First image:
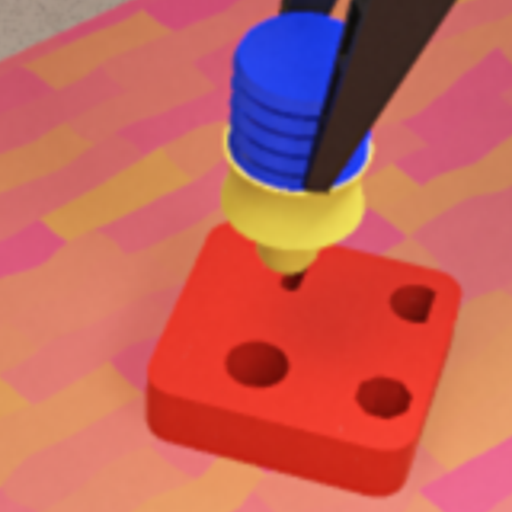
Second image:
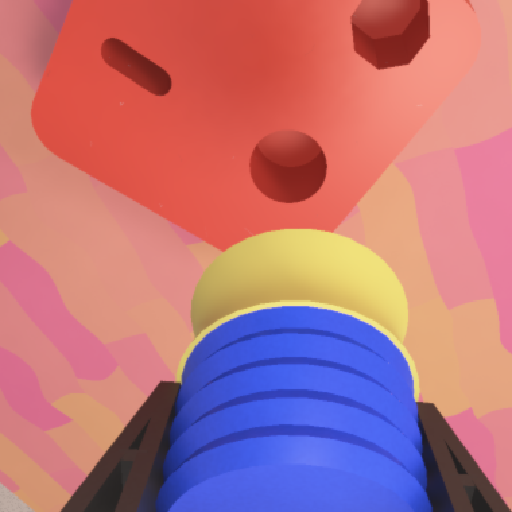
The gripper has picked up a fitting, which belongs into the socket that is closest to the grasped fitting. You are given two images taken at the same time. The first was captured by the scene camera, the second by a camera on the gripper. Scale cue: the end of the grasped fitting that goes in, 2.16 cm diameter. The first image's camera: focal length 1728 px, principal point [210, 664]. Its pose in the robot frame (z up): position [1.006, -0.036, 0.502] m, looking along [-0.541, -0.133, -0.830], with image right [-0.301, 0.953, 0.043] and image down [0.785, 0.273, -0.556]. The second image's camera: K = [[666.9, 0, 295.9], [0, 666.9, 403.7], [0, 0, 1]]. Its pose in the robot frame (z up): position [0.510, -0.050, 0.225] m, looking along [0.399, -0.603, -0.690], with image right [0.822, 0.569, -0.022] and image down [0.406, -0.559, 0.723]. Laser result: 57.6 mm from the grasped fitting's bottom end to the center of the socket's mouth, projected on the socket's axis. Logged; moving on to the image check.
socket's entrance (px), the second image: [288, 168]
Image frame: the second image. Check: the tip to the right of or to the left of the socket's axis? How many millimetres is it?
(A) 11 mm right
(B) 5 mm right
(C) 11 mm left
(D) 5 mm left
B
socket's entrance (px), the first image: [257, 364]
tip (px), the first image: [286, 255]
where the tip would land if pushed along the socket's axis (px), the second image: [304, 152]
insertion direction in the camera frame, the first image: [-0.04, 0.56, 0.83]
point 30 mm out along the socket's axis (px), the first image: [262, 306]
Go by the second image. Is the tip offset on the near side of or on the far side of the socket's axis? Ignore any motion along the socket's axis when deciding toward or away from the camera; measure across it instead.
near side
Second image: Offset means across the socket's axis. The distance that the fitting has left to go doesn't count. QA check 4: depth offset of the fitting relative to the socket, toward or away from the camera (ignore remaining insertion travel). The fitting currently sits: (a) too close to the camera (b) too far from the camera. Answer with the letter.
a
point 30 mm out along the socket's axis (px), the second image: [285, 218]
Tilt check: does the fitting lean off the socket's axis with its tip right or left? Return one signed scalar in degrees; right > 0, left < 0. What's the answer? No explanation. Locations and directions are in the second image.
0
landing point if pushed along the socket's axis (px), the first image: [274, 371]
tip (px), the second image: [301, 259]
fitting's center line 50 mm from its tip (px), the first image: [298, 139]
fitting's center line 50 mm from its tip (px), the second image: [296, 405]
